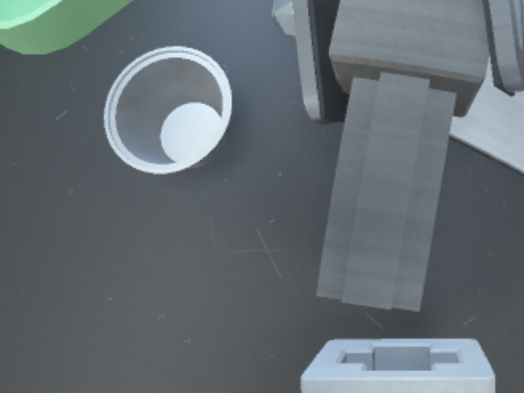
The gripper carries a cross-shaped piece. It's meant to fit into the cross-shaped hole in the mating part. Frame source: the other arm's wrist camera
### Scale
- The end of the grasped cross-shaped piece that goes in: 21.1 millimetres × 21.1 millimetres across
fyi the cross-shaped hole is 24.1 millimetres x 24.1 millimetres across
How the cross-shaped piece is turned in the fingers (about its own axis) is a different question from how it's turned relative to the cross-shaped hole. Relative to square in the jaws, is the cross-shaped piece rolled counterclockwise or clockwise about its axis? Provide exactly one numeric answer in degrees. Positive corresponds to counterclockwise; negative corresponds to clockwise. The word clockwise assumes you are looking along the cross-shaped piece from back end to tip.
+26
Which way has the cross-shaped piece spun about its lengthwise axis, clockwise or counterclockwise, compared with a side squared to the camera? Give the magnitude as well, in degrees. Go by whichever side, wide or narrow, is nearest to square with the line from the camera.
Clockwise, 2°
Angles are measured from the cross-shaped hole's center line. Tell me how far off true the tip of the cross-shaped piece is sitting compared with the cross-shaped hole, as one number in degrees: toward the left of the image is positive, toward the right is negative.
10°
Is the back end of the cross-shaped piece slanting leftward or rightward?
It slants rightward.
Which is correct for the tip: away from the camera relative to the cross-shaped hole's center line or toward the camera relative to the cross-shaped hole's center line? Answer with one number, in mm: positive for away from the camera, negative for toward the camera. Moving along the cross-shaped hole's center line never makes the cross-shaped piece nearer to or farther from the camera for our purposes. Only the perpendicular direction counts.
+3.6
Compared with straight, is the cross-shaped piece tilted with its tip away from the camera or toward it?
It's tilted with its tip toward the camera.
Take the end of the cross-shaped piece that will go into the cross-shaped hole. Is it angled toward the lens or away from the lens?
Toward the lens
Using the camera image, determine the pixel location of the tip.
x=368, y=301
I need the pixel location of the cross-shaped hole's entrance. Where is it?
x=400, y=355
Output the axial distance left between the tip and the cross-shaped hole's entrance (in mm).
10.8 mm
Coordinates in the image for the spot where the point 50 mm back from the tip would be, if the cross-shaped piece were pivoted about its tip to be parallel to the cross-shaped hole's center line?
x=367, y=66
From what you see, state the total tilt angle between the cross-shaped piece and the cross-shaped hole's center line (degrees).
10°
